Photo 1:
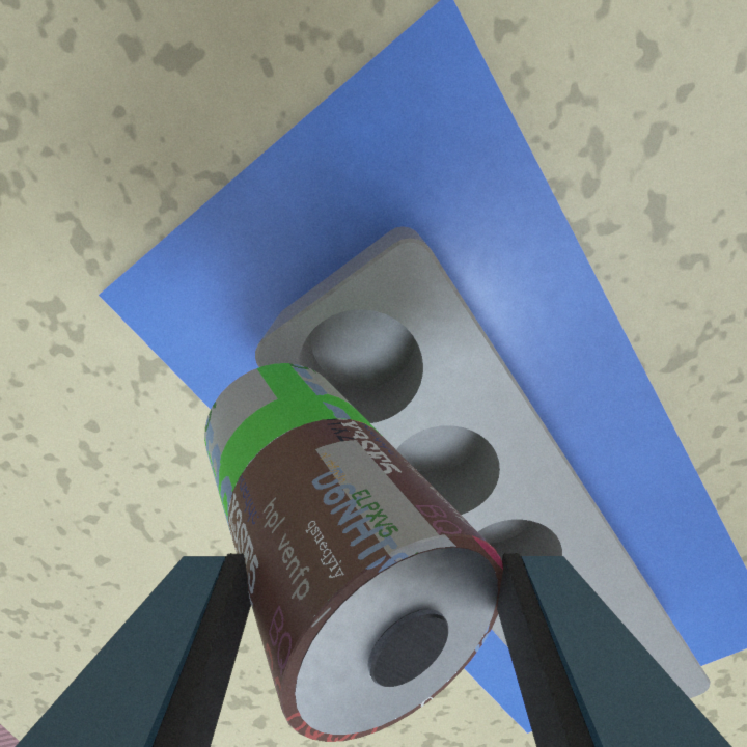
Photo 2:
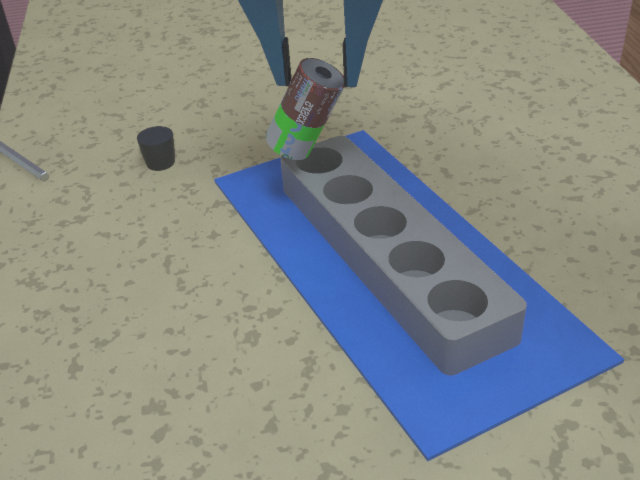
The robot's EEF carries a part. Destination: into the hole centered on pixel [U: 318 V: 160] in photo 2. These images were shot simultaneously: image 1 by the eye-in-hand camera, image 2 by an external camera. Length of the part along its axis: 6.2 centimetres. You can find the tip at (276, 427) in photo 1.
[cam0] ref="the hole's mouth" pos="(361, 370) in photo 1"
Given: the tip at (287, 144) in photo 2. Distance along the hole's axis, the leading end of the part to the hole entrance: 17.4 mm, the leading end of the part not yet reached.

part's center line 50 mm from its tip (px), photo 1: (369, 580)
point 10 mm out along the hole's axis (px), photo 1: (360, 385)
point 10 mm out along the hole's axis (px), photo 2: (318, 148)
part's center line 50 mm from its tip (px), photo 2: (316, 86)
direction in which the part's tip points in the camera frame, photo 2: [-0.40, 0.67, 0.63]
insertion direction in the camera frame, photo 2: [0.05, 0.77, 0.63]
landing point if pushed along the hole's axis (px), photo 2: (289, 165)
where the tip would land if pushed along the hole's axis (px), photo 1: (289, 394)
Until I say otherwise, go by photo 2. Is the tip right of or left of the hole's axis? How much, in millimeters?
left, 21.0 mm
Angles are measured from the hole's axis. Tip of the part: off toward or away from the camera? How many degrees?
Away, 6°
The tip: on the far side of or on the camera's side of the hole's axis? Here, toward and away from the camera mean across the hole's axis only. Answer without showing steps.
camera's side
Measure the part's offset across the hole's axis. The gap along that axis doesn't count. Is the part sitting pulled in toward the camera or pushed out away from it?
Pulled in toward the camera, 3.4 mm.
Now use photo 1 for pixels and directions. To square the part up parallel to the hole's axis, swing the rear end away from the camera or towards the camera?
away
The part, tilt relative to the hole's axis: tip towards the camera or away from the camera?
away
